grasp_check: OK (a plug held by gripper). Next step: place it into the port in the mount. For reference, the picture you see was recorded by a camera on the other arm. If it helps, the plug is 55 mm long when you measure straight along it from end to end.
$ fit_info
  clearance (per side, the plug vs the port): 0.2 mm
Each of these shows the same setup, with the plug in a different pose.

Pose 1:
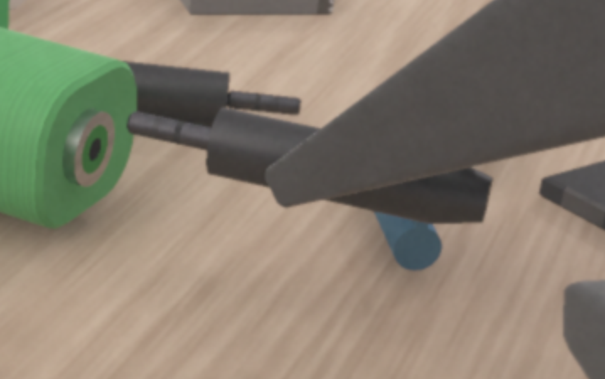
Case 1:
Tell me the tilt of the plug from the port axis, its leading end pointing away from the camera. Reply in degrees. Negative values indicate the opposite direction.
-8
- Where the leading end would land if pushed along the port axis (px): (96, 112)
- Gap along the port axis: 5.8 mm

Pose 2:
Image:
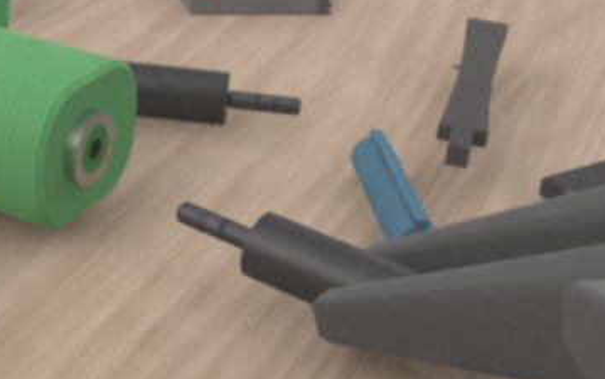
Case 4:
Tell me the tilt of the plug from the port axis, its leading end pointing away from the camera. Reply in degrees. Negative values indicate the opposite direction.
4
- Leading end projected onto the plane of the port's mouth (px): (90, 182)
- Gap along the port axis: 16.0 mm

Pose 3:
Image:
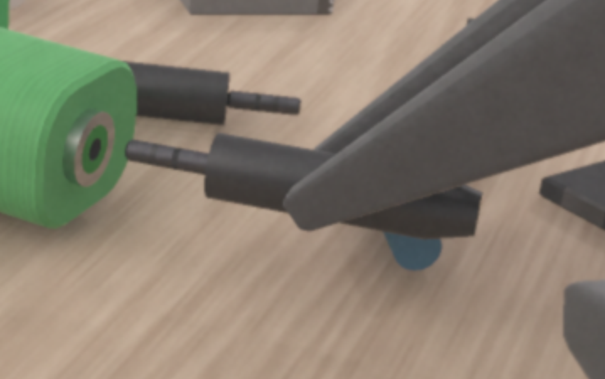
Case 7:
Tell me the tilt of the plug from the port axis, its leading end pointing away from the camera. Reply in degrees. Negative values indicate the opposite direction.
-9
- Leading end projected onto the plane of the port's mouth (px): (104, 142)
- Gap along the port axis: 4.1 mm

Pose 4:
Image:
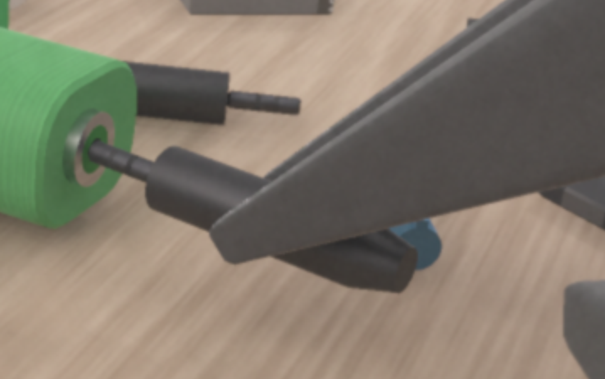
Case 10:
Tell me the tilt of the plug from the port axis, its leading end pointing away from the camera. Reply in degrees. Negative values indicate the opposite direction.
7
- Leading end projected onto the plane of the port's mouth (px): (91, 149)
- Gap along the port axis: 0.3 mm

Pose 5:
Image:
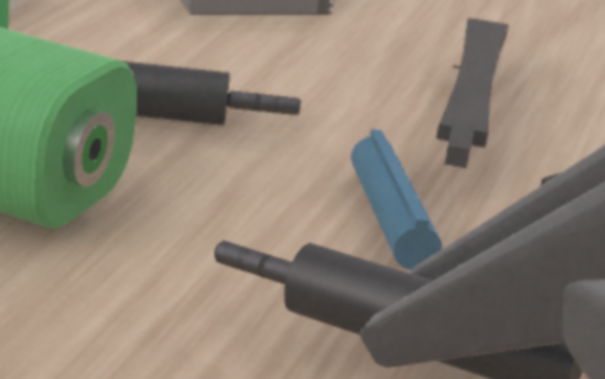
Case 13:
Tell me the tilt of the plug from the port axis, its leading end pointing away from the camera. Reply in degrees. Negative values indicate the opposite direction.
6
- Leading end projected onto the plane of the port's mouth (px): (70, 203)
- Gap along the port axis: 25.5 mm

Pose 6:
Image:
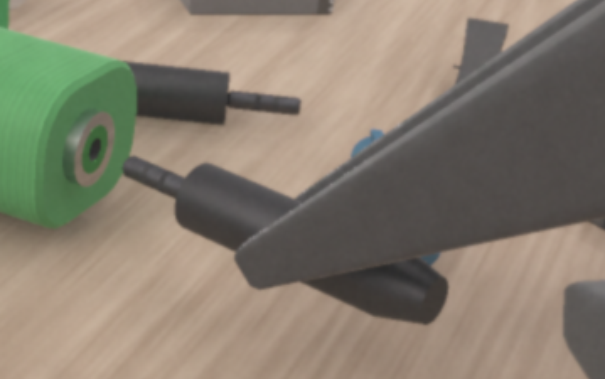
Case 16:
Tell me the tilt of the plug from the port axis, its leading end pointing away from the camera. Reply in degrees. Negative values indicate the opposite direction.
13
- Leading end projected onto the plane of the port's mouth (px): (83, 151)
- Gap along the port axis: 7.9 mm

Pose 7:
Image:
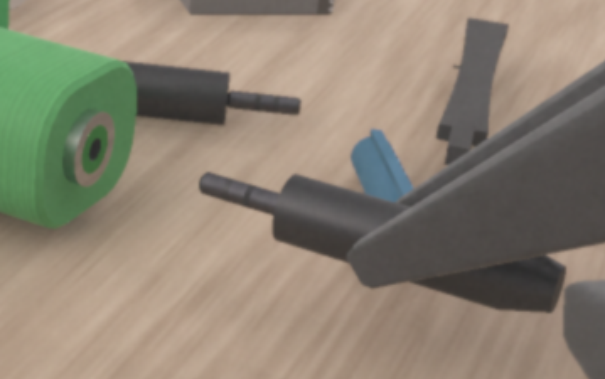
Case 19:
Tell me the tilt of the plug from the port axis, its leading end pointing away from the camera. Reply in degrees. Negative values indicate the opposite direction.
0
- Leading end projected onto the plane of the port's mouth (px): (94, 149)
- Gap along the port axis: 18.8 mm

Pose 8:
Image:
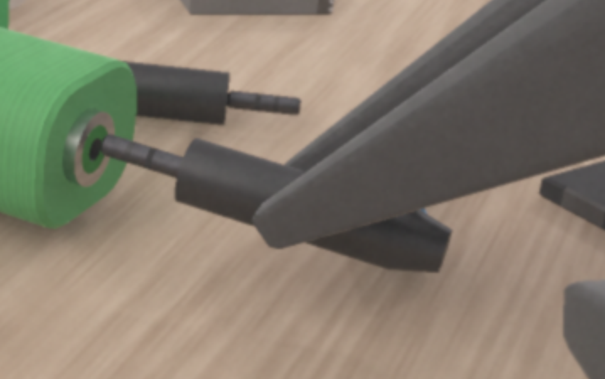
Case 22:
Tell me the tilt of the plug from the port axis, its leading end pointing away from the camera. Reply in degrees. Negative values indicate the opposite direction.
-9
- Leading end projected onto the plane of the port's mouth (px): (95, 141)
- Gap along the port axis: 1.5 mm
